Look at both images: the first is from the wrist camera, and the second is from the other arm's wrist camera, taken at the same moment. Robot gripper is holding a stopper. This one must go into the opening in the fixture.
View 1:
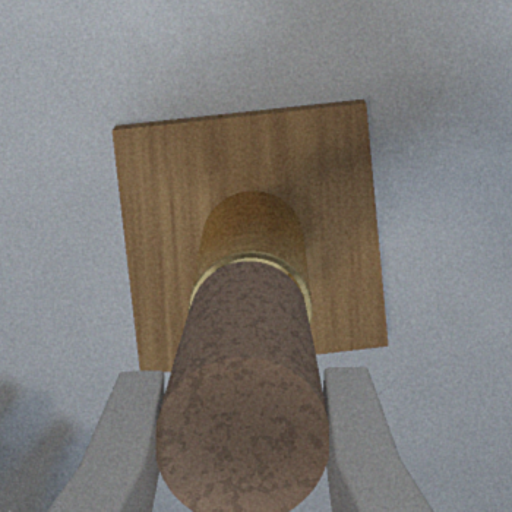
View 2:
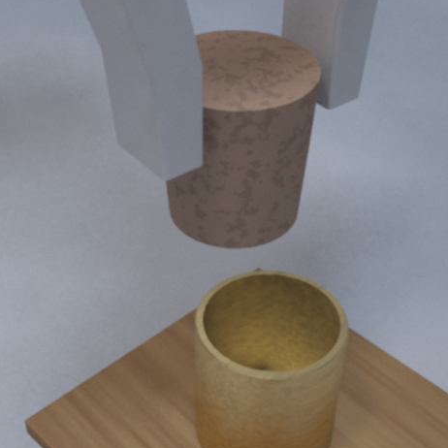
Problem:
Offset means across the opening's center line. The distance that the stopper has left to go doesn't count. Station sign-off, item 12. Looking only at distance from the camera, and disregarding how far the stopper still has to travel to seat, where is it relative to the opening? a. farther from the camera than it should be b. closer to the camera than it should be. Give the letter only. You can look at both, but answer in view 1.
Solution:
b

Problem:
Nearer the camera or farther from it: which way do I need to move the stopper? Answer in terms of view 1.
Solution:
Farther from it.
